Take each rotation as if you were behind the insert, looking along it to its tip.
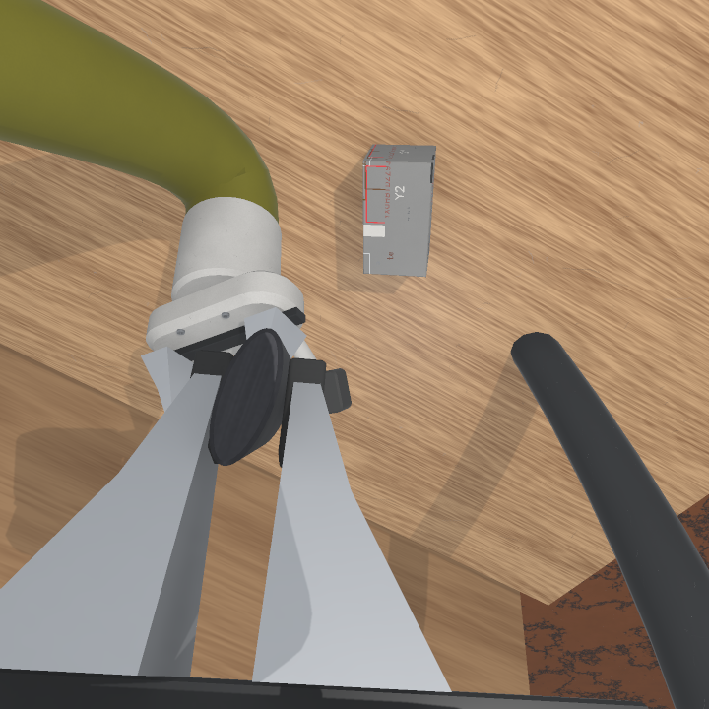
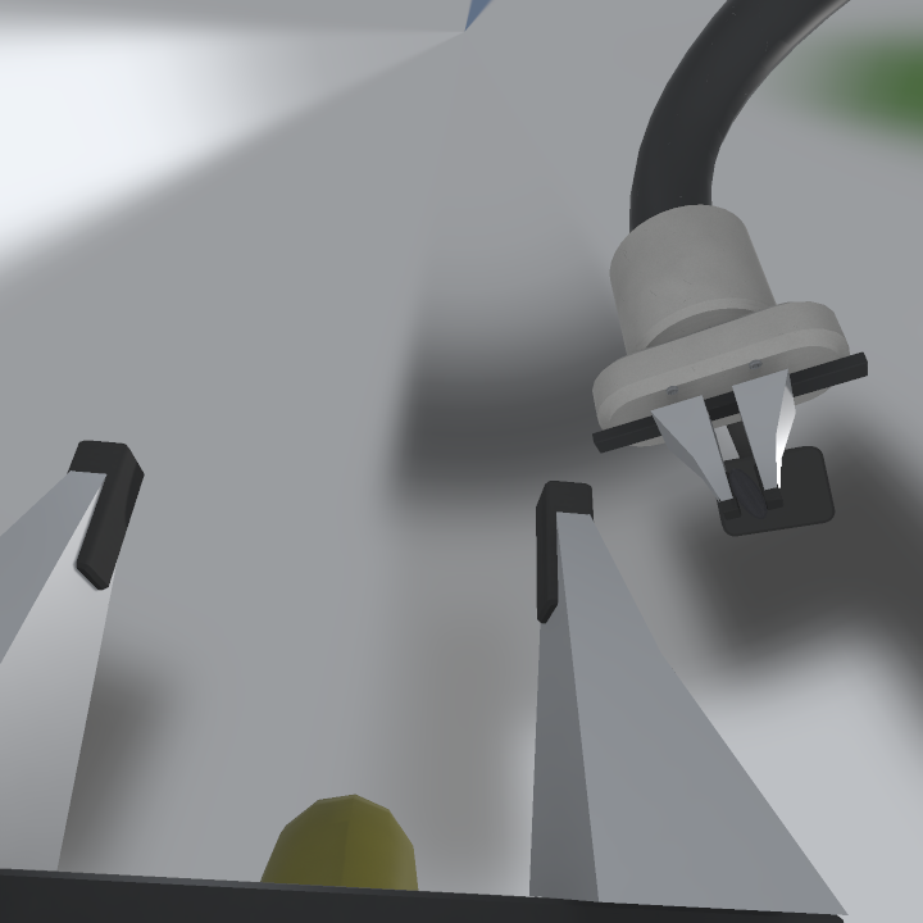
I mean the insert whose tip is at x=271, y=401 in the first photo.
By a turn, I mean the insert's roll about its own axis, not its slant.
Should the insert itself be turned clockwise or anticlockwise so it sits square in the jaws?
Anticlockwise
